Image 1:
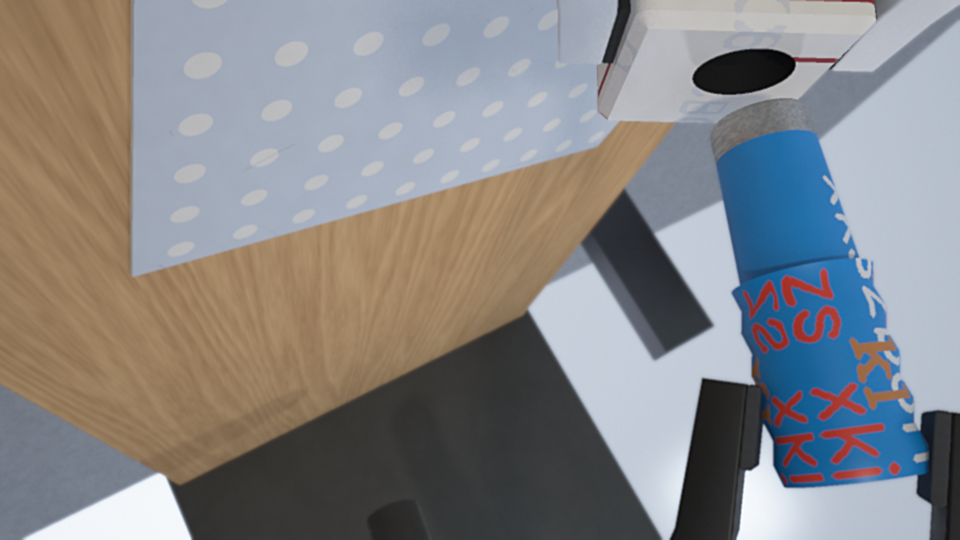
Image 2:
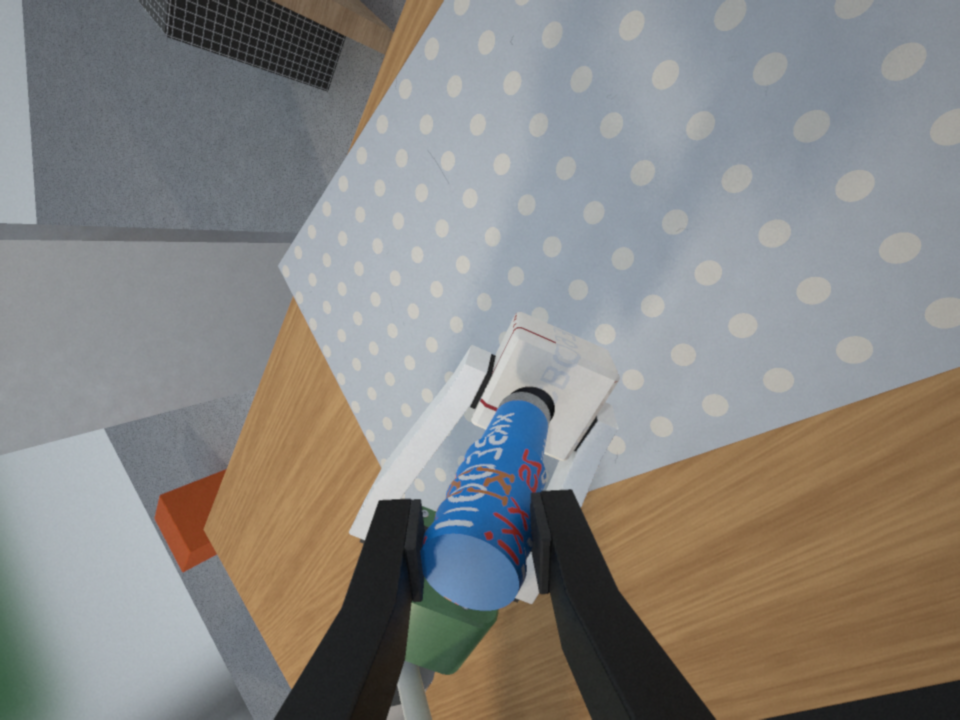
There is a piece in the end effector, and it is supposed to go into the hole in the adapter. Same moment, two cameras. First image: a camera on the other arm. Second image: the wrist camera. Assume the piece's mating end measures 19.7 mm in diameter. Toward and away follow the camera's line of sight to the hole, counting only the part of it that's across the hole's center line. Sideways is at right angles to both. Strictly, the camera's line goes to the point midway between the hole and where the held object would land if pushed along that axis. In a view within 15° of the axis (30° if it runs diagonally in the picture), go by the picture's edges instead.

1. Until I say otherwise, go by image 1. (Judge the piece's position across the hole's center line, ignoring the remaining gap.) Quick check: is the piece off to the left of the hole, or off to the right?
It's off to the right.
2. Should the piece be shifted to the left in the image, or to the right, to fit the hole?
It should be shifted to the left.
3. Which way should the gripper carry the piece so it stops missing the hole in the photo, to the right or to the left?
It should carry it to the left.
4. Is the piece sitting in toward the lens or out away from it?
out
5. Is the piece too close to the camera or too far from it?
Too far
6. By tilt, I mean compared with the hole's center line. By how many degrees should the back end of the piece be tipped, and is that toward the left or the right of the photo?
10°, toward the left.
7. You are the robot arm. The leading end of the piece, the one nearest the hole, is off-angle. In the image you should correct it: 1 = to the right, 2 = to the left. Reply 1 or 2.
1
